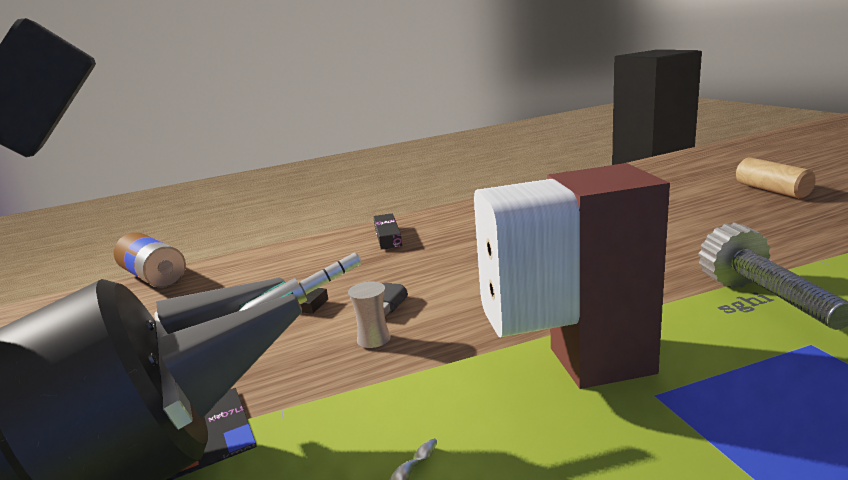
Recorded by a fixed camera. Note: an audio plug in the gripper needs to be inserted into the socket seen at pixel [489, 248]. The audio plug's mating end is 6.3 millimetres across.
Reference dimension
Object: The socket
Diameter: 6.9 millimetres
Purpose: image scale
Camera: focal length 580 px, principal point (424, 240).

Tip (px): (359, 257)
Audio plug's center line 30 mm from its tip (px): (300, 289)
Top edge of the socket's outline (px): (488, 241)
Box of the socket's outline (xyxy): [487, 241, 491, 256]
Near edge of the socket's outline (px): (491, 248)
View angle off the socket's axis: 77°
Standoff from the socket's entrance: 5.94 cm
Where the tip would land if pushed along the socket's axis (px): (483, 238)
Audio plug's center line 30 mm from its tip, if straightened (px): (293, 267)
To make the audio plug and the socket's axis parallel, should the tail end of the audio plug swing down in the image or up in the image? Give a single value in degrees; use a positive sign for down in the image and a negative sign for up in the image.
-19
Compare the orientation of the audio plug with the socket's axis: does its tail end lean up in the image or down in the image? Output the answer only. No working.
Down
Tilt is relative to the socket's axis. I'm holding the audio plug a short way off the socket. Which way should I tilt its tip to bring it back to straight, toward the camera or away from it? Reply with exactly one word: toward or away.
toward
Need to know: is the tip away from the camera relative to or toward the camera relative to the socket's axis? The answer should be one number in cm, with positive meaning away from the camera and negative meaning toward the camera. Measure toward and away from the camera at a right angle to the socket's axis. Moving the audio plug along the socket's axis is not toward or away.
+0.83
